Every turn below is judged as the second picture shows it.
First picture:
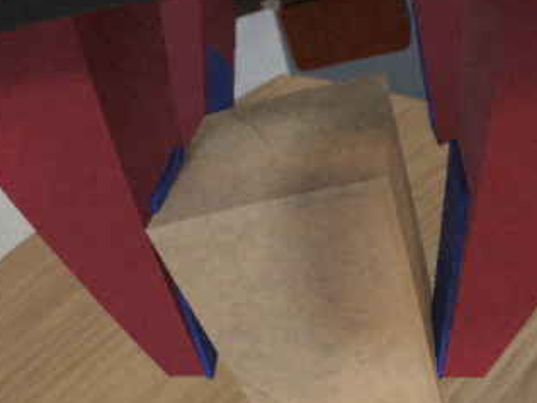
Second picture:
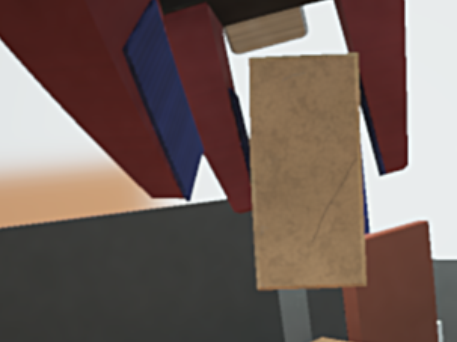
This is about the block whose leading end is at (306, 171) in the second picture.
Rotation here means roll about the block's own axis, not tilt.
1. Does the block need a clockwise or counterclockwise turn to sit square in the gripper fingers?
Counterclockwise

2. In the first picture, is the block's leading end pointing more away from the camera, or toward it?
Away

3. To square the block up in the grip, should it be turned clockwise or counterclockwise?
Counterclockwise
